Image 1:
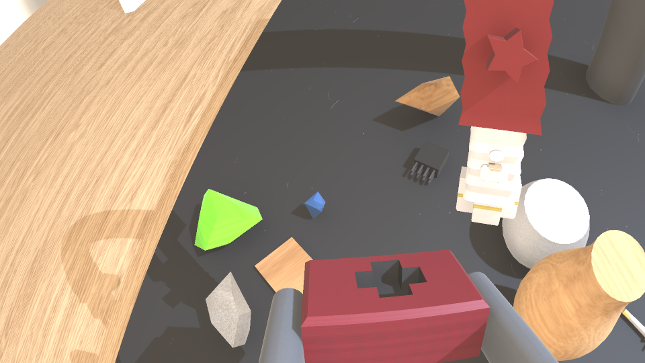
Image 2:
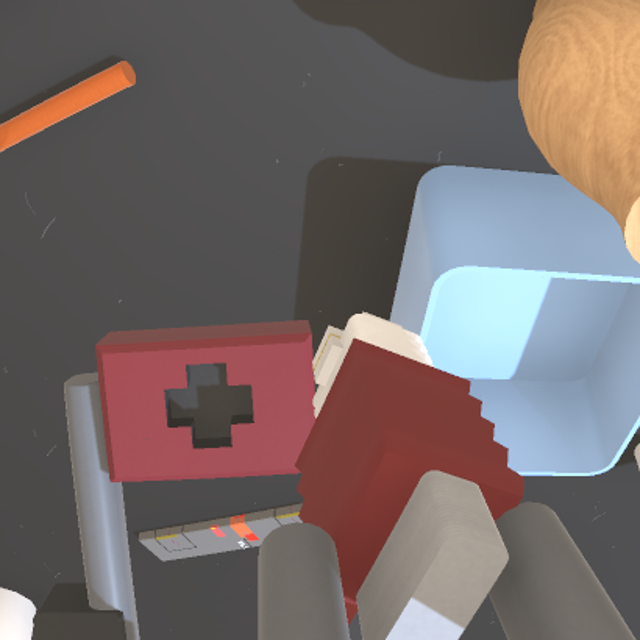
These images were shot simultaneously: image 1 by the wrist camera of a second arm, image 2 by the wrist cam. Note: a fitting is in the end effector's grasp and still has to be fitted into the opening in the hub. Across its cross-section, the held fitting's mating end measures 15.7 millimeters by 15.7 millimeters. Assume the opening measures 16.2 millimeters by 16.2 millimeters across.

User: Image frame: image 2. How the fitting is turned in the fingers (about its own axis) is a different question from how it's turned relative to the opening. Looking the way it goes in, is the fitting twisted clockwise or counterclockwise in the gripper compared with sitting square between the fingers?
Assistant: It's twisted clockwise in the gripper.

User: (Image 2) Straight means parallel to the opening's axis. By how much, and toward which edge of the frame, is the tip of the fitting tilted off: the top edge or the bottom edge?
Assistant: 10.3° toward the top edge

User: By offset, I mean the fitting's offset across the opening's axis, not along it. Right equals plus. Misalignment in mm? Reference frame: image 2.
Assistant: 26.8 mm

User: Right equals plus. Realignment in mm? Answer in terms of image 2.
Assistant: -26.8 mm

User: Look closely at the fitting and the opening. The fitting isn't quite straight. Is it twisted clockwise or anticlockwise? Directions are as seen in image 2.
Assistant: clockwise

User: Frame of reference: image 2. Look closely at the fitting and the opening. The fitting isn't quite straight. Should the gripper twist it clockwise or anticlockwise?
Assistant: anticlockwise

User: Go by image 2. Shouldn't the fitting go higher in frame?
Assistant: No

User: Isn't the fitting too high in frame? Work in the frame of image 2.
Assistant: Yes
